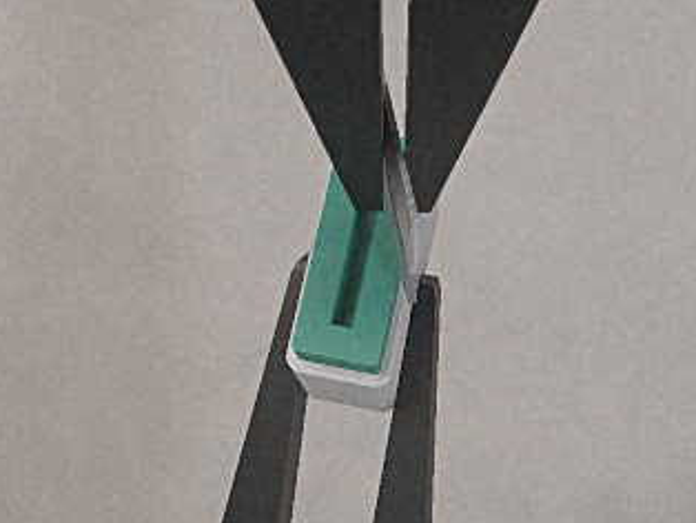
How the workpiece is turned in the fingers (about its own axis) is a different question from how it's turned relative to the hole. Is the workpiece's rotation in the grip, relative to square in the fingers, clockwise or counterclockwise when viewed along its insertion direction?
Counterclockwise
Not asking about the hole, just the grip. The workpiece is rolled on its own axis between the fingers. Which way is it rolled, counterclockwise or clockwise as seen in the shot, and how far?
Counterclockwise, 13°
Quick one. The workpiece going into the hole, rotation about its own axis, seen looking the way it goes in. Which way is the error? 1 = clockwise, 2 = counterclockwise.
2
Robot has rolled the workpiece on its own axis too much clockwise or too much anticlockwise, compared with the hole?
anticlockwise
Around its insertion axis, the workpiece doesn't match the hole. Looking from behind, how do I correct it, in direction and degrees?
Clockwise by 25°
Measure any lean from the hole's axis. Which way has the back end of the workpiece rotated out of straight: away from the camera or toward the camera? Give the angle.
Away from the camera, 2°
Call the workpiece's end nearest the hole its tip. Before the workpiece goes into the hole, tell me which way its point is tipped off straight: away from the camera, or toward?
Toward
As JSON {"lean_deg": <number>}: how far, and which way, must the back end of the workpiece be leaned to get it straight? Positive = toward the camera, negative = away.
{"lean_deg": 2}
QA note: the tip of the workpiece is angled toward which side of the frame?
Left
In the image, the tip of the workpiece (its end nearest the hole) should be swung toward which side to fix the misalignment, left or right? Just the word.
right
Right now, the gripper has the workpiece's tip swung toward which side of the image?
Left
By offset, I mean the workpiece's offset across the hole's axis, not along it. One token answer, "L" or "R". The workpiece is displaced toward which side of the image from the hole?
R
